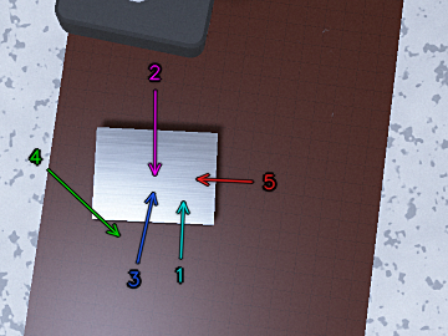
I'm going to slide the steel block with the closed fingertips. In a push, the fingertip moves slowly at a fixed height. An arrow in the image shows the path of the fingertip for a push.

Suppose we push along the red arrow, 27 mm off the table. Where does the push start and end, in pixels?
From (252, 181) to (198, 179)

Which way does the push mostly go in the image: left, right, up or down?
left

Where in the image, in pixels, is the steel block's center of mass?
(155, 178)

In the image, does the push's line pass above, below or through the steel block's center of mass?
Through it

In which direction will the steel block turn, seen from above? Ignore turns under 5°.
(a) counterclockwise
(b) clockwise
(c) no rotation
c
